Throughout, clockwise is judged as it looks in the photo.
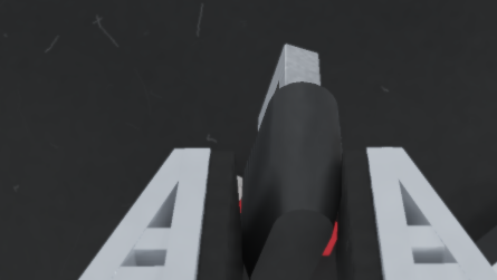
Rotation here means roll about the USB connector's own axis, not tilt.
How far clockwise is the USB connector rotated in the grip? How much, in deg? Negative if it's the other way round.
18
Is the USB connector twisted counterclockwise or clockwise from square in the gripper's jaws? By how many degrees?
Clockwise, 18°
